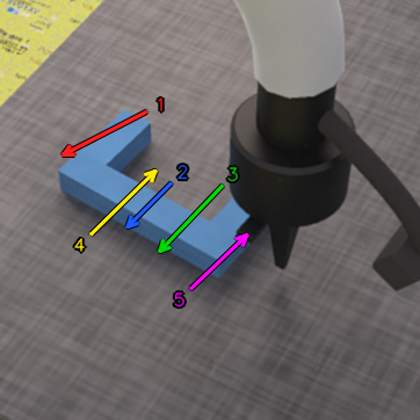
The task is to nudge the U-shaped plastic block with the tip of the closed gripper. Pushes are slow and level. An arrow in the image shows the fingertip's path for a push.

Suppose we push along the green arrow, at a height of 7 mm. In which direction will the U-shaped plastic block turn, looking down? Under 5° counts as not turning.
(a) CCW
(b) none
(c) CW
c
